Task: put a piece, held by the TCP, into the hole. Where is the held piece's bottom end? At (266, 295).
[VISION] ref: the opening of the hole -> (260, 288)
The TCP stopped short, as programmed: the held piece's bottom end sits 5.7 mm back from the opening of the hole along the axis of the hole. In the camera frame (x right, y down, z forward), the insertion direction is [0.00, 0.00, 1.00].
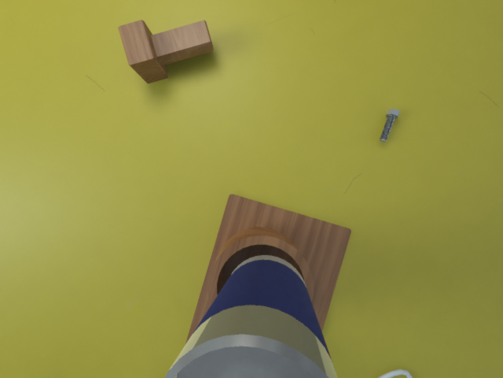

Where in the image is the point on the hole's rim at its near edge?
(255, 244)
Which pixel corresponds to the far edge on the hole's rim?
(265, 332)
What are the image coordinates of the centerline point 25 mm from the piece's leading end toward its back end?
(264, 312)
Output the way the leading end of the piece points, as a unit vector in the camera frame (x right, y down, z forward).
[0.11, 0.06, 0.99]
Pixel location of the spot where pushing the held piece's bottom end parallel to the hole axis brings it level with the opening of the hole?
(265, 292)
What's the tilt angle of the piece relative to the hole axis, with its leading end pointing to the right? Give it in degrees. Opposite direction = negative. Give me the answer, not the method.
6
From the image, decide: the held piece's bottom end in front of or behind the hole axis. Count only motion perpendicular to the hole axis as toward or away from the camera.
Behind
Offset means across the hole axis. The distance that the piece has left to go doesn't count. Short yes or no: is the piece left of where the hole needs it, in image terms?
No
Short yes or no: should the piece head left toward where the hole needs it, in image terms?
Yes
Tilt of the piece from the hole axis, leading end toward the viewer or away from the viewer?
Away
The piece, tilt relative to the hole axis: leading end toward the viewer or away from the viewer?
Away
